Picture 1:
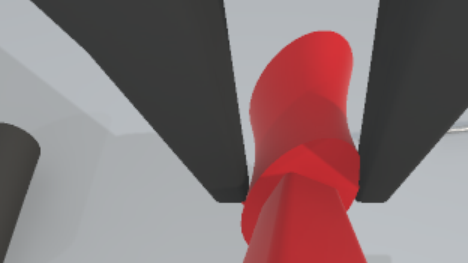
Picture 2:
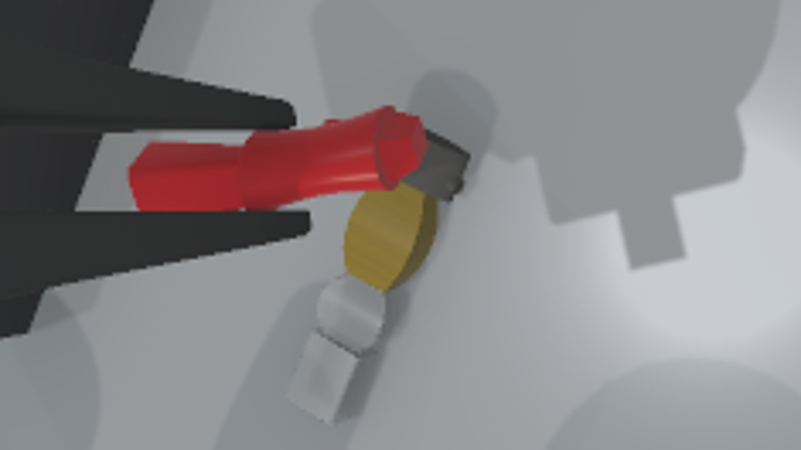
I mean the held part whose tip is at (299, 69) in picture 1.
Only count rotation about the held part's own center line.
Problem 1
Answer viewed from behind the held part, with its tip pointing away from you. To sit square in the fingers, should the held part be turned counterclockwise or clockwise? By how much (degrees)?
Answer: counterclockwise, 28°
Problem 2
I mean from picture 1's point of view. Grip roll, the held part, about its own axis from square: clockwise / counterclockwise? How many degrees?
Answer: clockwise, 28°
